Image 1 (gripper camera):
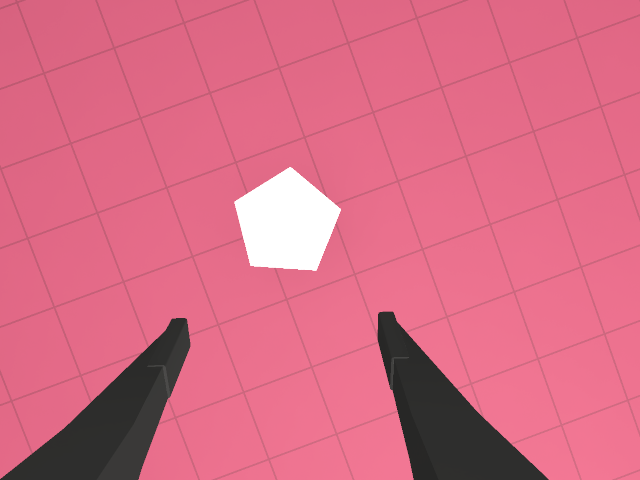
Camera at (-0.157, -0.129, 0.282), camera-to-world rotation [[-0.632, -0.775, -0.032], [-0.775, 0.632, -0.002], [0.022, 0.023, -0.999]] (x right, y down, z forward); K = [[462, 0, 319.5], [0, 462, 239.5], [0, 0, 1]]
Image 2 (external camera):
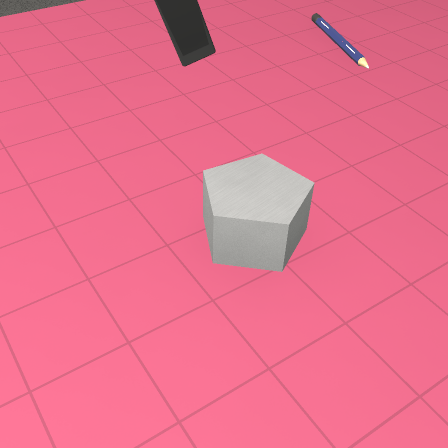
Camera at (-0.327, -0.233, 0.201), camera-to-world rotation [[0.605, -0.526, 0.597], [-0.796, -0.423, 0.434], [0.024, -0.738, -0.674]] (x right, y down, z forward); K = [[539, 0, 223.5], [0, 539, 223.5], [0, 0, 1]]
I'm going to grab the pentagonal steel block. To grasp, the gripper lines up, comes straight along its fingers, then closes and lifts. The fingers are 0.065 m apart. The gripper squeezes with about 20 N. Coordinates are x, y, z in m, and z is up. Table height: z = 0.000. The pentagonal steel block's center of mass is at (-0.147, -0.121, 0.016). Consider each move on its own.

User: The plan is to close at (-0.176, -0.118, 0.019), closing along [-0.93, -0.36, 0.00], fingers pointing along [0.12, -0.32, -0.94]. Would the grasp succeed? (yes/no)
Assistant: no

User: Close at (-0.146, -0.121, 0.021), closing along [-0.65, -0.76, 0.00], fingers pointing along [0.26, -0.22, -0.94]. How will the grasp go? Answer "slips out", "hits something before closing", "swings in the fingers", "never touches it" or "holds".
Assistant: holds

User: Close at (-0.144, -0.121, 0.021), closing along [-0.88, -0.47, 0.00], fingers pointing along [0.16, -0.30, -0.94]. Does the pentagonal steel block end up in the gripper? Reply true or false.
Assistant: true

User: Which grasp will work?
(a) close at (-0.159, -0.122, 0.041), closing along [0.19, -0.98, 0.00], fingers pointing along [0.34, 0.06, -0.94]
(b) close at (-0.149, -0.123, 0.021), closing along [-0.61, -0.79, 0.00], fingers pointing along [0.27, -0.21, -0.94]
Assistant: (b)

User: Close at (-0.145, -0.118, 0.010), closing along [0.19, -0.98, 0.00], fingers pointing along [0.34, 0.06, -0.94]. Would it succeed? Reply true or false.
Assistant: true

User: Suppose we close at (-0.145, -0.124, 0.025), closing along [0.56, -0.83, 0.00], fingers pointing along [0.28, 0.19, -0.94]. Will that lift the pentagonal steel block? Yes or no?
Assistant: Yes

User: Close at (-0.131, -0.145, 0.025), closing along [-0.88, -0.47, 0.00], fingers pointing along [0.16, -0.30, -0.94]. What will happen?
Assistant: It slips out as the fingers close.

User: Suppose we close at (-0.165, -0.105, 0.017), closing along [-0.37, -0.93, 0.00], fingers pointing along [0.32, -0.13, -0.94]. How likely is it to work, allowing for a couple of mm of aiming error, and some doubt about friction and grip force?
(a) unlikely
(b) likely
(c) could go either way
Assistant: a

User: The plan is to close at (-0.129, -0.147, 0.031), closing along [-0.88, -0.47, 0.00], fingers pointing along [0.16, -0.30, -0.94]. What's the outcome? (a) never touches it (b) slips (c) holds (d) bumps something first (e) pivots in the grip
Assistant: b

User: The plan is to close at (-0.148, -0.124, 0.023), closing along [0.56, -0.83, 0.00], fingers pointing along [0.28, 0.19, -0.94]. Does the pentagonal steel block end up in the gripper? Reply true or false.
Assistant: true
